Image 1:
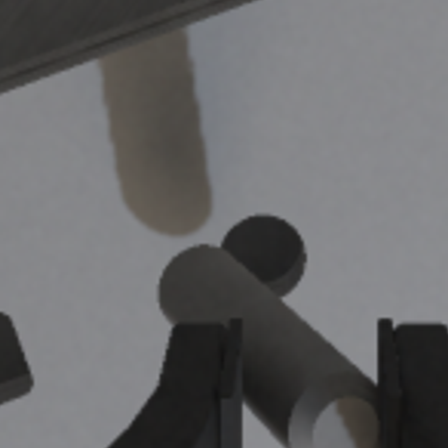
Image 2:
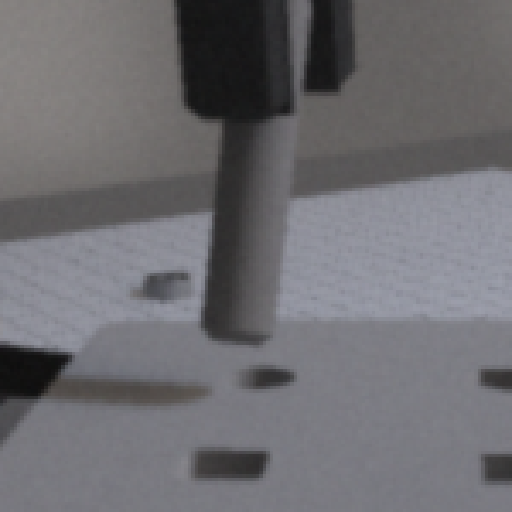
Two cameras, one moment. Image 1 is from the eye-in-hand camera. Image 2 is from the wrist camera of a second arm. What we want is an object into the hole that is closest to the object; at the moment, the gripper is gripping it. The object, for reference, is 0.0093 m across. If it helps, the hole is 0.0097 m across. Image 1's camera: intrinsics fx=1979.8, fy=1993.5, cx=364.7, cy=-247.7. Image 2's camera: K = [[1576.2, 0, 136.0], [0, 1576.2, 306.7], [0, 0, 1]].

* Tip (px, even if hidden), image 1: [195, 284]
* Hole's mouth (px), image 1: [262, 258]
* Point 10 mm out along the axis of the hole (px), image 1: [266, 284]
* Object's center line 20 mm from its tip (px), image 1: [255, 342]
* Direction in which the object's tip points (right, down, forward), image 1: [-0.37, -0.03, 0.93]
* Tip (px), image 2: [235, 343]
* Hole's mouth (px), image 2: [258, 377]
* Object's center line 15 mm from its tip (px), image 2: [249, 223]
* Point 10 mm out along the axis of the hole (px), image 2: [255, 303]
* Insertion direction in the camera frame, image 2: [0.06, 0.97, 0.24]
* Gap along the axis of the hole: 7 mm
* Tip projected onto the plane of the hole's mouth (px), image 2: [238, 394]
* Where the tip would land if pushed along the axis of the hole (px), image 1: [195, 267]
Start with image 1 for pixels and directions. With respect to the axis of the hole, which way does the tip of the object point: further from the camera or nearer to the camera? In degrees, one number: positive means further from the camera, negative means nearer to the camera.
-3
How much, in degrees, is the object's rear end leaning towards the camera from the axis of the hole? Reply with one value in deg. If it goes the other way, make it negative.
-3
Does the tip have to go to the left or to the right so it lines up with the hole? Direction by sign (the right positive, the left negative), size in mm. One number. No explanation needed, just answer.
+7
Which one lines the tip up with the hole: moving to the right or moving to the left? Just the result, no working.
Right
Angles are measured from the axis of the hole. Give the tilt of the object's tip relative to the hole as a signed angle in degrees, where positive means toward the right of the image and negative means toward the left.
-16°
